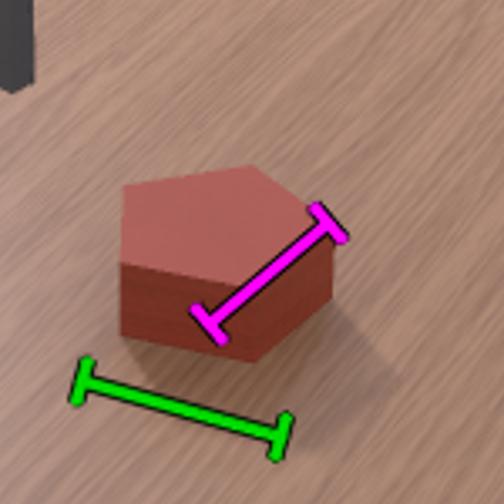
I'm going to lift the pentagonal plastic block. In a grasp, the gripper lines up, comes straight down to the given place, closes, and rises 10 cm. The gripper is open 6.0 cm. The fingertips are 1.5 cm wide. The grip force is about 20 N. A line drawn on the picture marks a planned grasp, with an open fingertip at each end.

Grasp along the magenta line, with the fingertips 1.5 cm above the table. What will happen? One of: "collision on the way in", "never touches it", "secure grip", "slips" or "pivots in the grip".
secure grip
